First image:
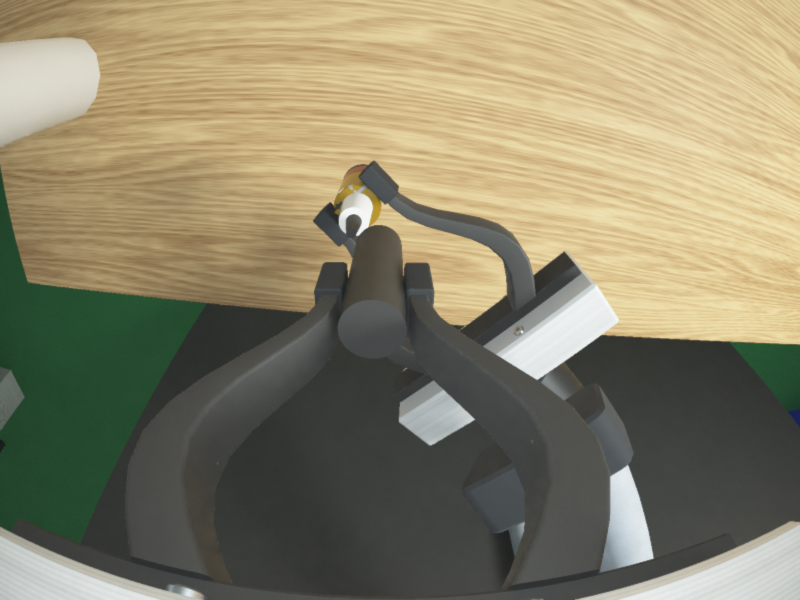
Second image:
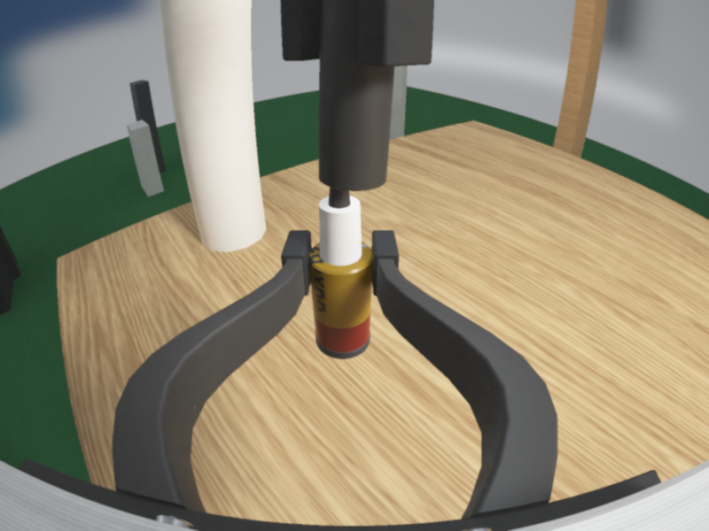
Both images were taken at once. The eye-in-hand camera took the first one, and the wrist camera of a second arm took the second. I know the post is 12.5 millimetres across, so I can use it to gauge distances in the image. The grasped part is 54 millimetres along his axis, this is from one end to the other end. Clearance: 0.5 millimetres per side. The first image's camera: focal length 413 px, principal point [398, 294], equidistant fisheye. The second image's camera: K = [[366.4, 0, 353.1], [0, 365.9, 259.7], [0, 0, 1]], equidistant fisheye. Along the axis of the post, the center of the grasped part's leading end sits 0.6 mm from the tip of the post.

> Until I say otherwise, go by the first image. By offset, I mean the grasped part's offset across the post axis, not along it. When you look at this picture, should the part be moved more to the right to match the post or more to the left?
left

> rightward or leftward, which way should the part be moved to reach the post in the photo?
leftward

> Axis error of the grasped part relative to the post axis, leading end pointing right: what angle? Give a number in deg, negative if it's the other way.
1

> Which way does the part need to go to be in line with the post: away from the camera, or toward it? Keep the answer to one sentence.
It needs to go toward the camera.

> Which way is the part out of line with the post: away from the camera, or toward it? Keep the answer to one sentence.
It is out of line away from the camera.

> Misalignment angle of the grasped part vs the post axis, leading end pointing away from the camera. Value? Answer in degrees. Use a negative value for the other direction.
3

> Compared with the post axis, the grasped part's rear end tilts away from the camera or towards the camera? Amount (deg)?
Towards, 3°
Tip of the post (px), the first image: [351, 233]
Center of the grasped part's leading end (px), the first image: [378, 246]
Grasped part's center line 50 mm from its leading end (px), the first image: [373, 320]
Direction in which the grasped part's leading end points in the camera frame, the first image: [-0.02, -0.46, 0.89]
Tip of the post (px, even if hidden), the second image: [338, 165]
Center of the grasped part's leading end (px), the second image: [352, 178]
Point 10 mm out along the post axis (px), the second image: [338, 129]
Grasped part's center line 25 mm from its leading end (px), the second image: [356, 71]
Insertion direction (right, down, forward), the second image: [0.00, 0.81, 0.58]
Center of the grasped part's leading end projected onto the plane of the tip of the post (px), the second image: [352, 180]
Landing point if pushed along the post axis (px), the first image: [378, 245]

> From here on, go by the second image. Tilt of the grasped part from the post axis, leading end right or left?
Left

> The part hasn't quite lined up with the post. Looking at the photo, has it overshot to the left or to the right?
It has overshot to the right.

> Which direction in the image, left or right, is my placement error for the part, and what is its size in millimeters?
Right, 3.3 mm
